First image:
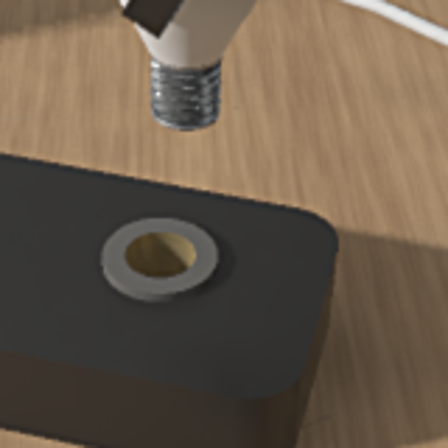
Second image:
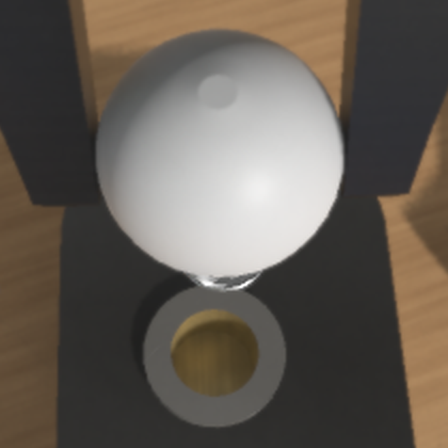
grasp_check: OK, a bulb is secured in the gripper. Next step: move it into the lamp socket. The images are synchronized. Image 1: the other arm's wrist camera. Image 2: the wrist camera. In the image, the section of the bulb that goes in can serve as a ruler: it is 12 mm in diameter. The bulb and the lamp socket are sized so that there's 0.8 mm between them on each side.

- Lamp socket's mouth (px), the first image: (160, 254)
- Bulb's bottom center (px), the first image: (185, 114)
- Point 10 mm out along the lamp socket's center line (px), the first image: (159, 213)
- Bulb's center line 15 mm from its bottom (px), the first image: (187, 32)
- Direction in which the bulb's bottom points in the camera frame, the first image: [-0.07, 0.75, 0.66]
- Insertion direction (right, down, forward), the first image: [-0.06, 0.70, 0.71]
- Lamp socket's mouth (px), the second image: (214, 352)
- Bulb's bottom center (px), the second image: (222, 247)
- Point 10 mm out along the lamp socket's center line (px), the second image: (218, 334)
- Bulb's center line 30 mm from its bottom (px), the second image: (219, 136)
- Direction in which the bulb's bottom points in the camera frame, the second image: [0.00, 0.41, 0.91]
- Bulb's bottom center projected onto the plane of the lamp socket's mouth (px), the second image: (211, 321)
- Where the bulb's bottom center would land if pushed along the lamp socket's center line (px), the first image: (185, 258)
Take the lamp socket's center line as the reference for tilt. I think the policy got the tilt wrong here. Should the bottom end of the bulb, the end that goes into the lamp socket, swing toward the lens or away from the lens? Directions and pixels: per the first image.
away
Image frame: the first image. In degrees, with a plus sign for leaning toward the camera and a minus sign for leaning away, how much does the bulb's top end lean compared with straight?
-4°
